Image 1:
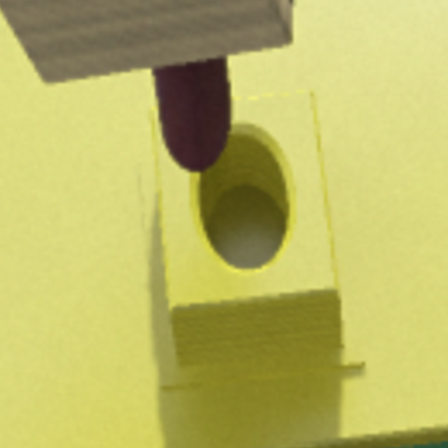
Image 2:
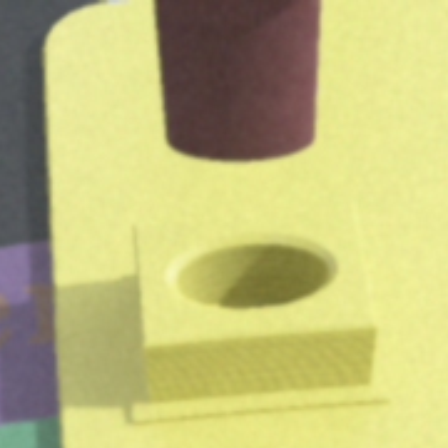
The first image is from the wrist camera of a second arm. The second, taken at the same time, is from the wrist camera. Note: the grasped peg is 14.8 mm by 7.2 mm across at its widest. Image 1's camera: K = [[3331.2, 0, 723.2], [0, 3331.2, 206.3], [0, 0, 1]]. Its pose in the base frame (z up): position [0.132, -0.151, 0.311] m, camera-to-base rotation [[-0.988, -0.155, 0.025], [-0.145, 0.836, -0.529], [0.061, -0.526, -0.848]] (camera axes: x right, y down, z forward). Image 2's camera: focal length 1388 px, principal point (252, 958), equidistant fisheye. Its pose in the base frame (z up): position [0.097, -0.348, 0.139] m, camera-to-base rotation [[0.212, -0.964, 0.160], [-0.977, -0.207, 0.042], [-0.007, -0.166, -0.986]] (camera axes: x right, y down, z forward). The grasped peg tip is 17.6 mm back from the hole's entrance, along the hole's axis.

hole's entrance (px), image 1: (242, 196)
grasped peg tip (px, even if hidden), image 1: (196, 112)
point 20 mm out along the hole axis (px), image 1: (230, 88)
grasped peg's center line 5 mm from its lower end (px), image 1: (192, 83)
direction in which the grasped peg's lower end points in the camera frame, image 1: [-0.06, 0.53, 0.85]
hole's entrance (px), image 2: (252, 271)
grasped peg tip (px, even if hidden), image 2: (240, 140)
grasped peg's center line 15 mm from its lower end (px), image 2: (238, 33)
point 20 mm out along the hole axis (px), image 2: (250, 149)
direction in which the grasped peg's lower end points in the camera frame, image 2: [0.01, 0.17, 0.99]
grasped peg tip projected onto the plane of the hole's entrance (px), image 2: (242, 246)
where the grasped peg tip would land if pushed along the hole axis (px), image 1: (208, 205)
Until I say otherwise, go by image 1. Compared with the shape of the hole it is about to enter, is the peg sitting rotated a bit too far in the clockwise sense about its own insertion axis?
Yes
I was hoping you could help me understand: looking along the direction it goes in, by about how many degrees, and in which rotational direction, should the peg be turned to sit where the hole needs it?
5° counterclockwise
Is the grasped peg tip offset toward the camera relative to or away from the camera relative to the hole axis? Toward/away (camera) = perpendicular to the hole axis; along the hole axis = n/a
toward
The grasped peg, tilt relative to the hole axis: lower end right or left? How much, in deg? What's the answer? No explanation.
0°
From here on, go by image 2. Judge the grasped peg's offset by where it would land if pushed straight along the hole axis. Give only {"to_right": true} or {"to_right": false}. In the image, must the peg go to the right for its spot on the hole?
{"to_right": true}
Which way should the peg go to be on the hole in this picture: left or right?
right
